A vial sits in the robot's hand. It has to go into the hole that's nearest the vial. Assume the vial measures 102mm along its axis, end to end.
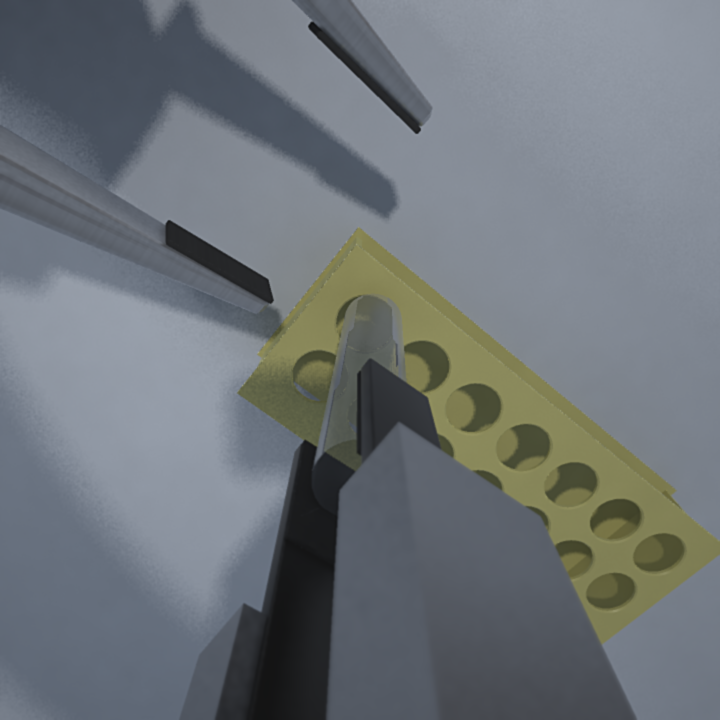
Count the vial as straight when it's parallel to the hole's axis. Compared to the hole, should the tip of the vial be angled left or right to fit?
Left.
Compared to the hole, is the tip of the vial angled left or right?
Right.
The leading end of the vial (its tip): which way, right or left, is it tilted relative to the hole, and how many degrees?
Right, 2°
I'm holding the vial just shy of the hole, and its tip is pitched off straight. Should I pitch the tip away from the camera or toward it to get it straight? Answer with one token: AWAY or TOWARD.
AWAY
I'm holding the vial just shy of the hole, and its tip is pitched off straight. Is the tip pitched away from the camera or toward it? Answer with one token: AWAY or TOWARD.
TOWARD
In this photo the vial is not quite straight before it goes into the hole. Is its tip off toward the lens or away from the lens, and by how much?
Toward the lens, 2°
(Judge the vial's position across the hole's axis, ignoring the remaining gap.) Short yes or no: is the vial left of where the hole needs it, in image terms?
No
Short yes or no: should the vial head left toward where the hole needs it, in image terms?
Yes
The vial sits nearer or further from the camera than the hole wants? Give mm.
Nearer, 4 mm.
